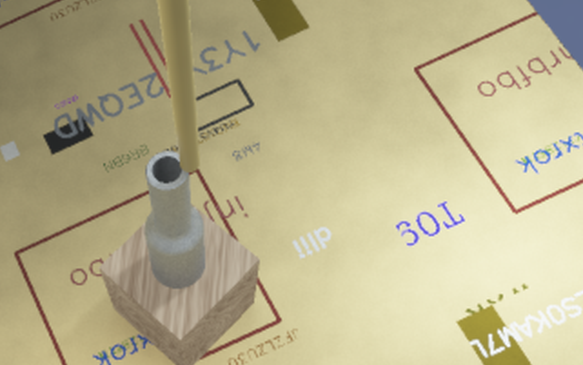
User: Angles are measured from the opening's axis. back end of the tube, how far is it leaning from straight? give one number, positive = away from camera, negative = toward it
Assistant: -9°
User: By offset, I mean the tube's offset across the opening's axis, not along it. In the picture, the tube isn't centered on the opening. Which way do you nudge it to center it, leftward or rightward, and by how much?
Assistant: Leftward, 6.6 mm
